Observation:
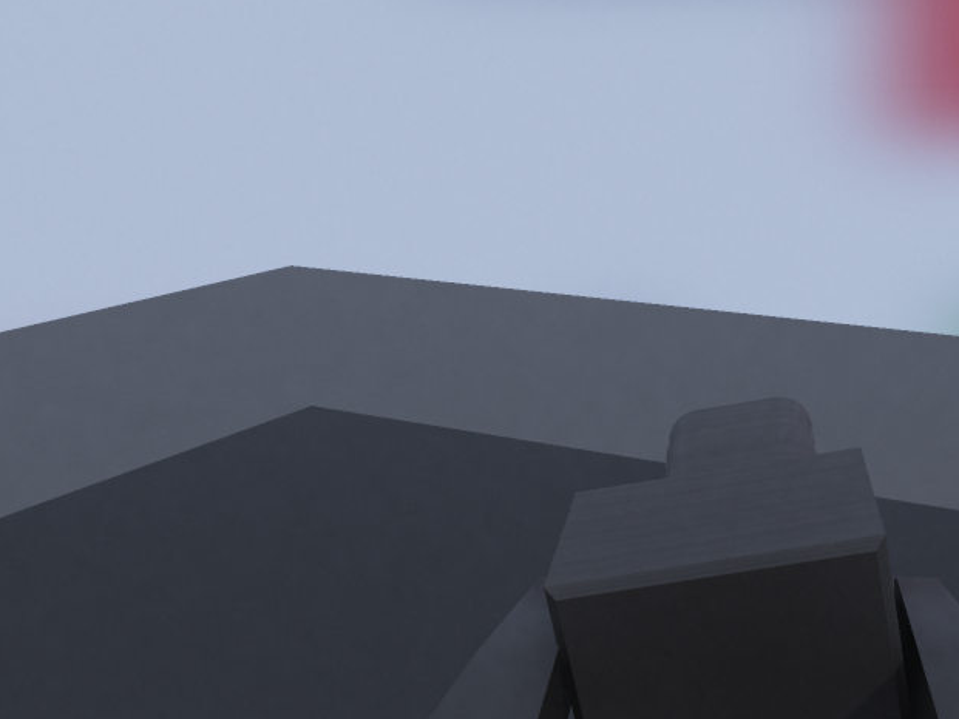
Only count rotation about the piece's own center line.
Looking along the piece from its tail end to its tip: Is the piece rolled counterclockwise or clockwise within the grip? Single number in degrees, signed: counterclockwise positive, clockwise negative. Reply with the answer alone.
9.6
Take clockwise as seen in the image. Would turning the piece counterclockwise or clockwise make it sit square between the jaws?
Clockwise
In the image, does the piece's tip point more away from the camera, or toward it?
Away
